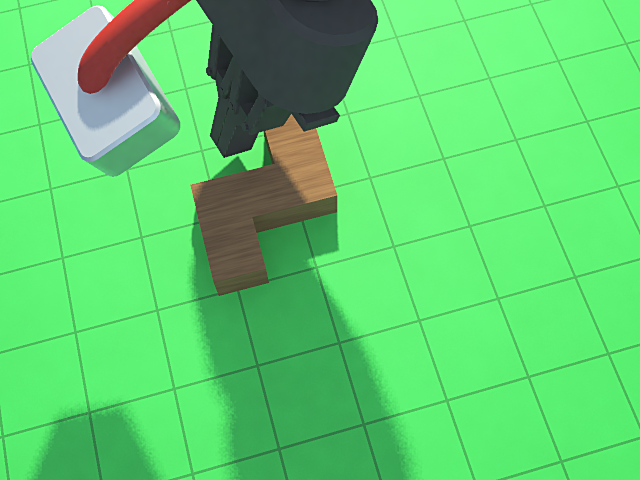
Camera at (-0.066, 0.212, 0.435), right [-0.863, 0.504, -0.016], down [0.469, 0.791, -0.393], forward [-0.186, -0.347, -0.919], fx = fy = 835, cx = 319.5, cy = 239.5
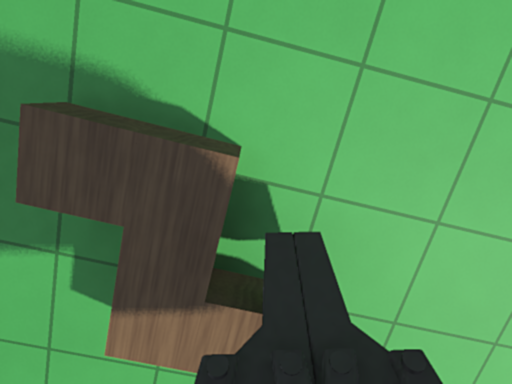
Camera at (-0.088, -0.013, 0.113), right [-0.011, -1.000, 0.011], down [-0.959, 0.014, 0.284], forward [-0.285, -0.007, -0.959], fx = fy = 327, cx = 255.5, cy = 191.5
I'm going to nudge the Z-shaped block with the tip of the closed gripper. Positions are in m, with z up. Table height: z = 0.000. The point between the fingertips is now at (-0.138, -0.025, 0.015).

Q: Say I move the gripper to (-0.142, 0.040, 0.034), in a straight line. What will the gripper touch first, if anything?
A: The Z-shaped block

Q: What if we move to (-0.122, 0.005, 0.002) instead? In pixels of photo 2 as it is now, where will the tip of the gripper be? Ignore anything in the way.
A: (203, 196)

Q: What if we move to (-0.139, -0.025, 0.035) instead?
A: (299, 288)
